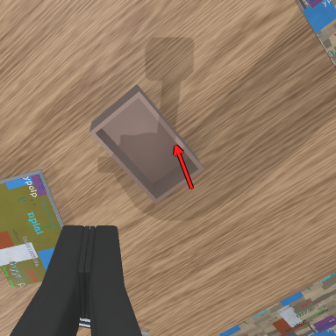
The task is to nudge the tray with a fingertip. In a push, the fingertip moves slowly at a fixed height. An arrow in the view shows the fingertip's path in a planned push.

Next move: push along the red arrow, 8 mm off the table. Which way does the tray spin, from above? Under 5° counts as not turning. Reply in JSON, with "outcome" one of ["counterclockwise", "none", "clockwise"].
{"outcome": "counterclockwise"}

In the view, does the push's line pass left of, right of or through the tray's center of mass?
Right of it

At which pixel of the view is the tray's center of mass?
(145, 143)

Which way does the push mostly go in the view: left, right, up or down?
up
